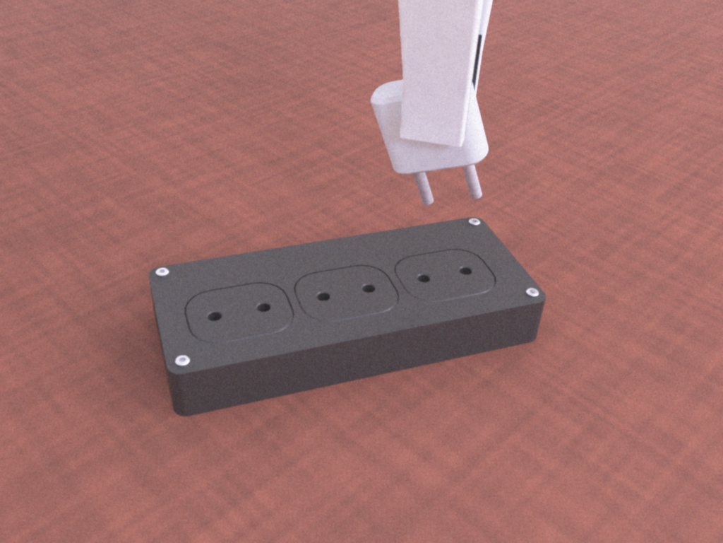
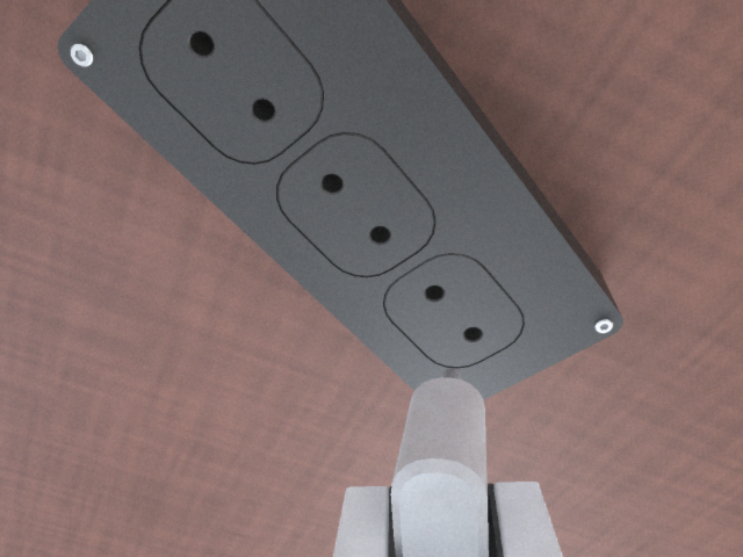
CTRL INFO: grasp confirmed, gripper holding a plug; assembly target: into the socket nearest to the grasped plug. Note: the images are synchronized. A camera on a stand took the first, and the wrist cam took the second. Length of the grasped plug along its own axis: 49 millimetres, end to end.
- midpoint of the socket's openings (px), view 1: [445, 274]
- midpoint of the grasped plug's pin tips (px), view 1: [452, 199]
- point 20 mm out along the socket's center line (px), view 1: [450, 234]
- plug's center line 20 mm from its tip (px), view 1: [439, 155]
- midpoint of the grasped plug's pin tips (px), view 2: [452, 413]
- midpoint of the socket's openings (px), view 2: [454, 314]
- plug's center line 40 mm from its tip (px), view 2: [443, 525]
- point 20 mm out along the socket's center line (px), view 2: [459, 362]
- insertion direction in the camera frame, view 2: [0.04, -0.58, 0.82]
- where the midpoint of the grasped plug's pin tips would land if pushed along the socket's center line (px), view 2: [443, 313]
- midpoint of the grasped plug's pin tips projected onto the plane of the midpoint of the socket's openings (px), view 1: [441, 278]
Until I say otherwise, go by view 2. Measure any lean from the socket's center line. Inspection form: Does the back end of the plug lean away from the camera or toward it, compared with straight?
The back end leans 20° toward the camera.
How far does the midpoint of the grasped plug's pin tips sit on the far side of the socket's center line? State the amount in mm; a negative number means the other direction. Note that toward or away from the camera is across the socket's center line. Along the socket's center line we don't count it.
-1
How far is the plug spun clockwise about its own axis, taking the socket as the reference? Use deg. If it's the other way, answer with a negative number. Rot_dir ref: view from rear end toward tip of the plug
34
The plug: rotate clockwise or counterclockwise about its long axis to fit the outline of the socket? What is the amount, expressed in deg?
counterclockwise, 34°
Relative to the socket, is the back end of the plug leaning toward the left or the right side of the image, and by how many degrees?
Toward the left side, 5 degrees
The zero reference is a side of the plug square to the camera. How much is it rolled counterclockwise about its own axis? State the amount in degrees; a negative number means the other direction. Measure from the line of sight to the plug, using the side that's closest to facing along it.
6
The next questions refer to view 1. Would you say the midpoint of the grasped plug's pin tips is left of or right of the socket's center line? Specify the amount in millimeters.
left, 1 mm
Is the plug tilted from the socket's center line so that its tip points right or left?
right
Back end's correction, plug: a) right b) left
a
